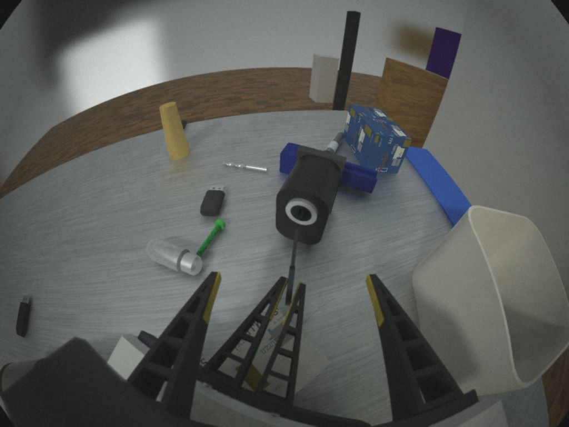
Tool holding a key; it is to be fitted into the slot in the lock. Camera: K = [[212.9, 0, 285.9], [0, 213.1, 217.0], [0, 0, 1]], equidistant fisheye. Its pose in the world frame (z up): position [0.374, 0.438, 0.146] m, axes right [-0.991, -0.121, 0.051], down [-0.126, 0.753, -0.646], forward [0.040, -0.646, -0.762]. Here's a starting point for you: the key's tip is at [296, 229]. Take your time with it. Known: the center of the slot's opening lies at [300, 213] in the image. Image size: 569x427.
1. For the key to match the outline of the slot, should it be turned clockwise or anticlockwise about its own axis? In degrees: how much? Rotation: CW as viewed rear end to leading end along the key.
0°

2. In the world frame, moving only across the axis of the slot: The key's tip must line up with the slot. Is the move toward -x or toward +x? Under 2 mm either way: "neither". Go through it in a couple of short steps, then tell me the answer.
Move to the right ≈ -1.8 mm, along [-0.96, 0.23, -0.16]
Move further from the camera ≈ -10.8 mm, along [0.16, -0.04, -0.99]
x: -1.8 × -0.96 + -10.8 × 0.16 = 0.0 mm
Answer: neither

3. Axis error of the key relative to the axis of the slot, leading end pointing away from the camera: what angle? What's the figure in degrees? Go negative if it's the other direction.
-7

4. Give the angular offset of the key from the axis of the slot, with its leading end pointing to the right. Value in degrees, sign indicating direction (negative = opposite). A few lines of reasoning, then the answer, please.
Leading end at [296, 229]
50 mm back along its center line: [288, 302]
If it were straight, that would be at [268, 294]
The difference has a component of 22.2 px to the right
At about 1.73 px/mm, that's 22.2 / 1.73 = 12.8 mm
Its rear end leans asin(12.8 / 50) = 15° that way, so its leading end points to the left
Answer: -15

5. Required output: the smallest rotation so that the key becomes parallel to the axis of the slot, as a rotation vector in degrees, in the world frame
[9, -2, -14]

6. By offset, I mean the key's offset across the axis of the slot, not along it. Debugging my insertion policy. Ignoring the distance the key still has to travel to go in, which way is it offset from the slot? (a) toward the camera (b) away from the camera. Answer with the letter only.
b

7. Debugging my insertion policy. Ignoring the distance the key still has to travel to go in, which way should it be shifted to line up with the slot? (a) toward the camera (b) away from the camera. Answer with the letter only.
a

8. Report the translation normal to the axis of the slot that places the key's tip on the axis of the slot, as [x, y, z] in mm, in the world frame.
[0.0, 0.0, 11.0]
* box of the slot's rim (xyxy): [298, 207, 304, 218]
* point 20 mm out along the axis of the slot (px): [290, 236]
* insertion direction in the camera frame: [0.35, -0.70, 0.62]
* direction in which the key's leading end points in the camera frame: [0.12, -0.84, 0.52]
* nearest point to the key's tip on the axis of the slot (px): [298, 219]
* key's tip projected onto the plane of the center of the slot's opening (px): [299, 223]
